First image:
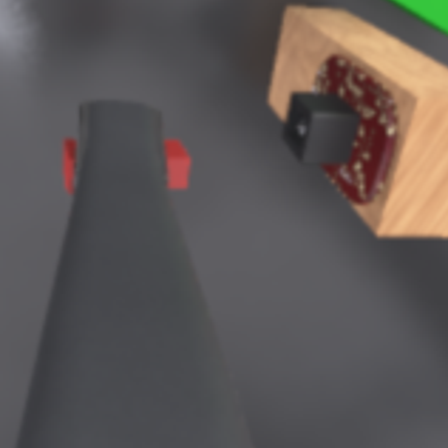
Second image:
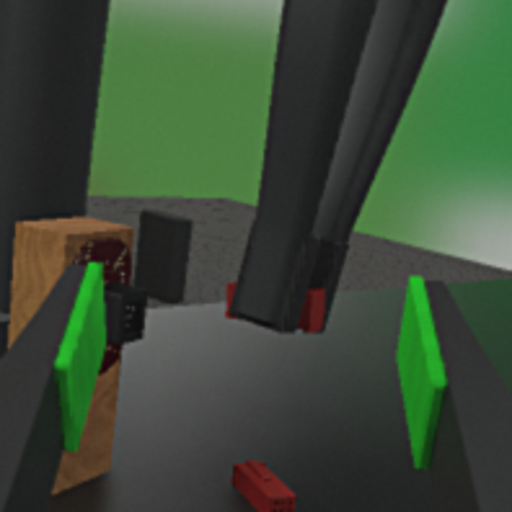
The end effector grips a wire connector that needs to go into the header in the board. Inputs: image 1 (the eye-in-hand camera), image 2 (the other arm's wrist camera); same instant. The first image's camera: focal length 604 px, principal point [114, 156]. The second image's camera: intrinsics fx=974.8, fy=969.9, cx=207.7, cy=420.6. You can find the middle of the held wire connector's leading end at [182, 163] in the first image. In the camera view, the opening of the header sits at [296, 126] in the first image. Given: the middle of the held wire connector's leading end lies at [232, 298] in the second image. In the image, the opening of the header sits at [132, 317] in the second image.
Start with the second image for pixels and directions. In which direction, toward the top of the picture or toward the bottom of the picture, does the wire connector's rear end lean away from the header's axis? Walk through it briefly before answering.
Leading end at [232, 298]
20 mm back along its center line: [295, 308]
If it were straight, that would be at [294, 314]
The difference has a component of 6.9 px toward the top of the picture
At about 3.65 px/mm, that's 6.9 / 3.65 = 1.9 mm
Its rear end leans asin(1.9 / 20) = 5° that way, so its leading end points toward the bottom of the picture
=> up

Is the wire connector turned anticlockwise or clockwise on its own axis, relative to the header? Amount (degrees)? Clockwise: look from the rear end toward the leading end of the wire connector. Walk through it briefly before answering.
Across its leading end, its midline runs from [231, 315] to [233, 281]
Matched to the header, that would run from [231, 315] to [233, 281]
So it's rolled about 0°
=> 0°

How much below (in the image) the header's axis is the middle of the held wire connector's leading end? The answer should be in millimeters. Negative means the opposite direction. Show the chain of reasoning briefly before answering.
Leading end at [232, 298], header at [132, 317]
Gap along the axis ≈ 30.0 mm
Pushed straight in, it lands at [146, 276]
Its miss has a component of 43.0 px toward the top of the picture
Scale that way ≈ 3.35 px/mm
Offset = 43.0 / 3.35 = 12.8 mm
=> -12.8
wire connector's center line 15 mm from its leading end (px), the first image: [118, 164]
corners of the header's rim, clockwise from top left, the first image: [292, 104], [306, 119], [300, 149], [286, 132]
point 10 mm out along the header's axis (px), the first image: [256, 125]
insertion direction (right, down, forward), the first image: [1.00, 0.03, 0.09]
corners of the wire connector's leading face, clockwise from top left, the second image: [226, 283], [239, 280], [238, 313], [224, 317]
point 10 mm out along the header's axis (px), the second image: [160, 325]
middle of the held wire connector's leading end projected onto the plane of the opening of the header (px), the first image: [309, 166]

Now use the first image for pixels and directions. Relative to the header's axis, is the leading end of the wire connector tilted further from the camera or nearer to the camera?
further

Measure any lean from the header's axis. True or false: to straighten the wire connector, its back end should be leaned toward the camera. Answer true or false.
false
